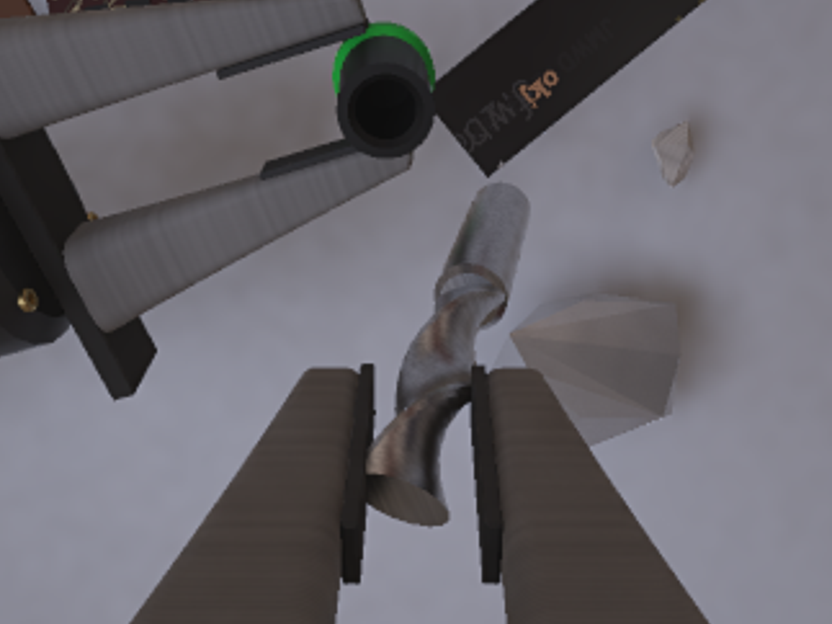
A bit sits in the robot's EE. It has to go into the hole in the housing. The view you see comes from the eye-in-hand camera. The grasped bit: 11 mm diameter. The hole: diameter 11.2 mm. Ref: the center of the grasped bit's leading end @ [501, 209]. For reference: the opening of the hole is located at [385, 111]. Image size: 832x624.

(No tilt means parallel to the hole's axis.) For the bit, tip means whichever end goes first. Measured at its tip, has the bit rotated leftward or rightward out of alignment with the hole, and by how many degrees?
Rightward, 13°
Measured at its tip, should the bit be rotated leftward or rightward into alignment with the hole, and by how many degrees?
Leftward, 13°
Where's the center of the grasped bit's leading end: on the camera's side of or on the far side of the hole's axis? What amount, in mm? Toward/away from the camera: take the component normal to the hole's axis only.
Far side, 20 mm
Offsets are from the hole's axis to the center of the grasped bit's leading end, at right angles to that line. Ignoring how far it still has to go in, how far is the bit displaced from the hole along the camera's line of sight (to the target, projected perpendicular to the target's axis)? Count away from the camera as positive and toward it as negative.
+20 mm
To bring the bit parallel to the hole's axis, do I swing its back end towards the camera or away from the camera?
Away
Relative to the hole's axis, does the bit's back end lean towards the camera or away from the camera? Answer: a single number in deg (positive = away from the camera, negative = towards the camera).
-4
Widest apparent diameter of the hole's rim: 62 px
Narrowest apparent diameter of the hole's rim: 60 px
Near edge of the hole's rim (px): [378, 81]
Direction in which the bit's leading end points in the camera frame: [0.16, -0.41, 0.90]
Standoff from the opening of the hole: 8 mm
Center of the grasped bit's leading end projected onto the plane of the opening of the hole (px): [496, 194]
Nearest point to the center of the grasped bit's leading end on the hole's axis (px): [386, 123]
